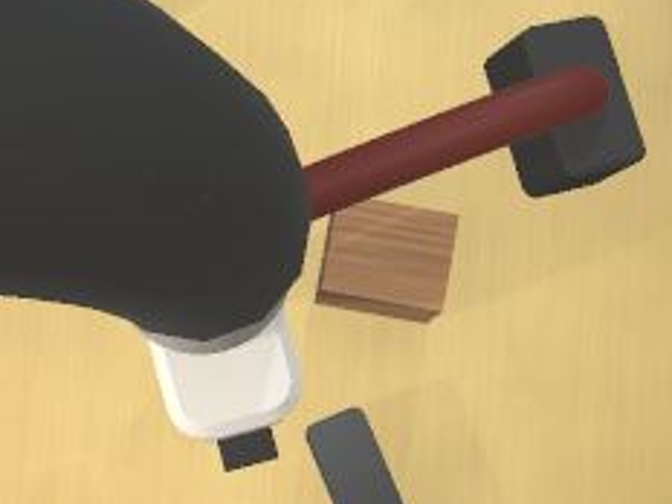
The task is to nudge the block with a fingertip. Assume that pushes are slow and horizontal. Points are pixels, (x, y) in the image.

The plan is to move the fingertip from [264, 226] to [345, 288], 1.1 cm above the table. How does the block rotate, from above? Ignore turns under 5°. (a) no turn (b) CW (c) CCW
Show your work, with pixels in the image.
In the image, it goes mostly right.
The center of mass is at [384, 261]. Projected to the push's height, it's at [380, 265].
The push's line passes below the center of mass.
Pushing right, below the center of mass, turns it counterclockwise.
Answer: c
